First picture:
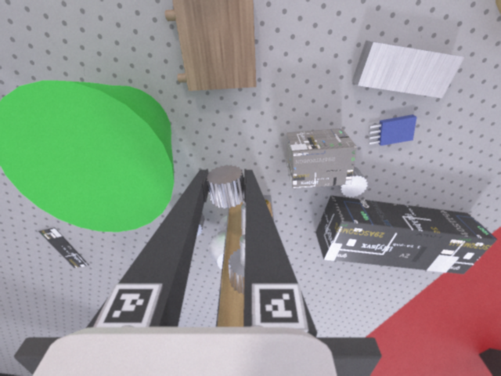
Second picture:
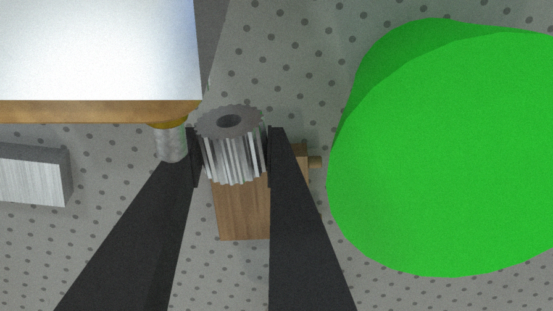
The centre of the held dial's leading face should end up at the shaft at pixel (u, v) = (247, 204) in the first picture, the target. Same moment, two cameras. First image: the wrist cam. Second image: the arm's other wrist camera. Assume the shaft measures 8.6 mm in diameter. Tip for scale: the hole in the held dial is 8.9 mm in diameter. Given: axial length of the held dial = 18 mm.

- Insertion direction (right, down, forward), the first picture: [0.00, 0.83, 0.56]
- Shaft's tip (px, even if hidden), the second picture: [189, 105]
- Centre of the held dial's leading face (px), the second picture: [228, 120]
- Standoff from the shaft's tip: 6 mm
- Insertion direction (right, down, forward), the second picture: [0.00, -0.83, -0.56]
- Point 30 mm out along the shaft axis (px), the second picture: [197, 178]
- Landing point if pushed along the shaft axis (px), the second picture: [227, 104]
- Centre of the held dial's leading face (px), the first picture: [228, 197]
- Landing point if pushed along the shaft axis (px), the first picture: [229, 204]
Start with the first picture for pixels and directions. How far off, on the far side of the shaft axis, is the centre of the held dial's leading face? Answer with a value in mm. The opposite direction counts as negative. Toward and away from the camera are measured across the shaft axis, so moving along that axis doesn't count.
1
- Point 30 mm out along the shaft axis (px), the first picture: [247, 166]
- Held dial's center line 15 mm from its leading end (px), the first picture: [225, 178]
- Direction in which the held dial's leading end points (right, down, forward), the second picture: [-0.12, -0.82, -0.56]
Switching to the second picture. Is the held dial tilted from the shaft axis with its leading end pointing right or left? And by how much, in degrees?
Left, 7°
